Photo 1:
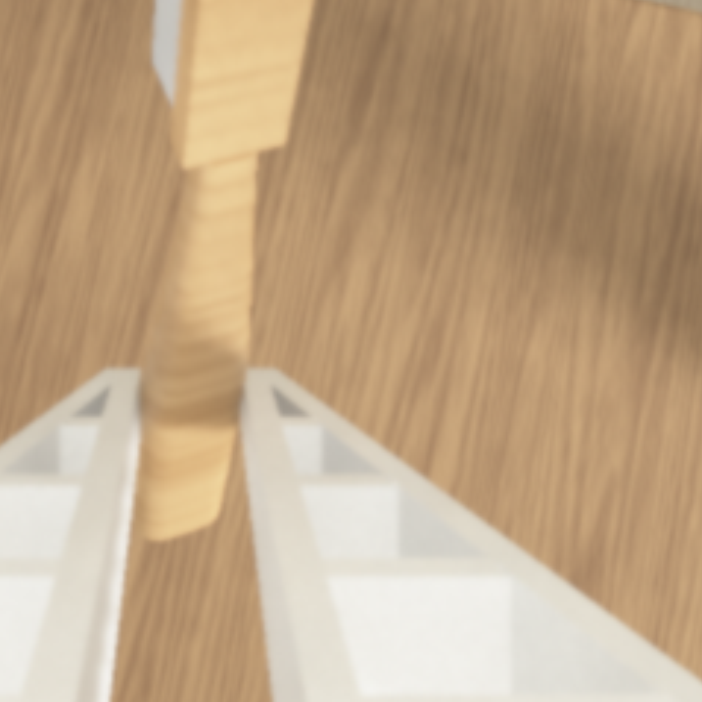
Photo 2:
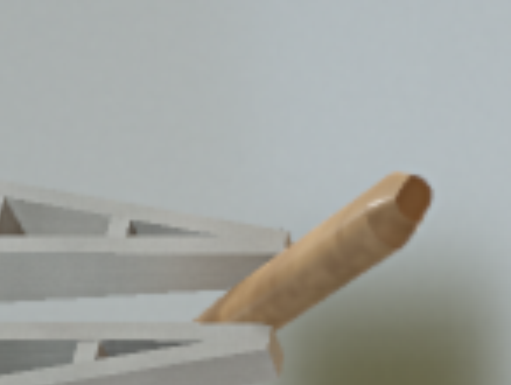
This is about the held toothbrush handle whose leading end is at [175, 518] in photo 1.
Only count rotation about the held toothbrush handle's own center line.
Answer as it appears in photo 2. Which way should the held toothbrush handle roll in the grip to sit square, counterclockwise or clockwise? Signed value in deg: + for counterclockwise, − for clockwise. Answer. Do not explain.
20
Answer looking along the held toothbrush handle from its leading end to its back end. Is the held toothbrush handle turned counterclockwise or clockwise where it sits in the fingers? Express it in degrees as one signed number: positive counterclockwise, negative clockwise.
-20
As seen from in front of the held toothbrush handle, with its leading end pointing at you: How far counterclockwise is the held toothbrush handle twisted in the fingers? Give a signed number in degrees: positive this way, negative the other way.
-20
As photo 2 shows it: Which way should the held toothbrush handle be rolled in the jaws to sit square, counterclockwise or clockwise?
Counterclockwise
